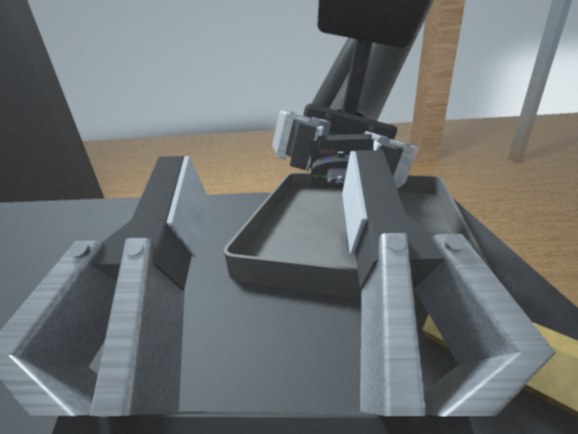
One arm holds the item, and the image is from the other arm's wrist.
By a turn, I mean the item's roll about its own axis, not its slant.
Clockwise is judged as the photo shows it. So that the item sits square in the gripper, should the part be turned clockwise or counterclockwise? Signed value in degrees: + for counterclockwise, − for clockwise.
-16

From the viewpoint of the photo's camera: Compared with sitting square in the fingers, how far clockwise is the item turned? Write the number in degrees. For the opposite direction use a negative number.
-16

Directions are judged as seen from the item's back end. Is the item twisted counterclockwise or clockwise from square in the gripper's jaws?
Clockwise

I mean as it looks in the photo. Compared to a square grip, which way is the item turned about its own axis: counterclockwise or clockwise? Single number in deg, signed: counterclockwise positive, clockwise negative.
16
